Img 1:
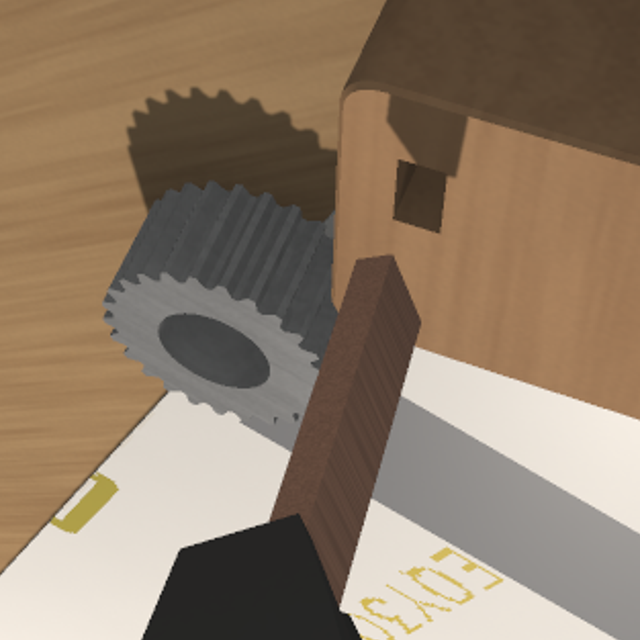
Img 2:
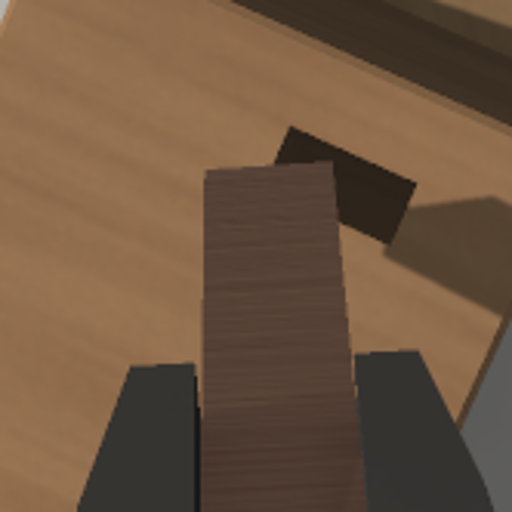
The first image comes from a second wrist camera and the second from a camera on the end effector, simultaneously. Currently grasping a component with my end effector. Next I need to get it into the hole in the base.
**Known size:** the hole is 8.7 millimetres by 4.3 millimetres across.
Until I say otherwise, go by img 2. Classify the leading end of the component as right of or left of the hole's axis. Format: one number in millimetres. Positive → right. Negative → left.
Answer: -3
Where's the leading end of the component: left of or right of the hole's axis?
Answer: Left
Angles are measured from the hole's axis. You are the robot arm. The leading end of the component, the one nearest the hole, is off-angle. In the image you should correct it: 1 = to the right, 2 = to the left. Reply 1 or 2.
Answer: 1
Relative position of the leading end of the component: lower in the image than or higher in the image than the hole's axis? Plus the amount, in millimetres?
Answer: 1 mm higher
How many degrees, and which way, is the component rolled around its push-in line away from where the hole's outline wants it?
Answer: 26° counterclockwise.
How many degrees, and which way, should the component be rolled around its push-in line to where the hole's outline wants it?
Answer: 26° clockwise.
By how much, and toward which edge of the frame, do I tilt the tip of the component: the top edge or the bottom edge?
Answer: 12° toward the bottom edge
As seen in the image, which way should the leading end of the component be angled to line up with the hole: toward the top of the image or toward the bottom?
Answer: bottom
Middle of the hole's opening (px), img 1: [419, 197]
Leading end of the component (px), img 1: [389, 291]
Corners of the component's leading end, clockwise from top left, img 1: [356, 259], [392, 254], [421, 322], [385, 326]
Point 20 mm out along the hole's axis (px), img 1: [337, 382]
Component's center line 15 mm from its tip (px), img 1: [351, 411]
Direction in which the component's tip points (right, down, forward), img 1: [0.30, -0.64, 0.70]
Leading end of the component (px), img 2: [270, 191]
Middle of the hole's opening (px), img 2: [339, 185]
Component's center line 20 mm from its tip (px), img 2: [276, 333]
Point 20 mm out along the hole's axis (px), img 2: [287, 246]
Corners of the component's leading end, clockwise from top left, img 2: [204, 169], [332, 161], [335, 212], [208, 220]
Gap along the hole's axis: 8 mm
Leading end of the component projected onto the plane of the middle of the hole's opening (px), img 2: [291, 168]
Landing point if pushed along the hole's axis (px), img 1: [420, 219]
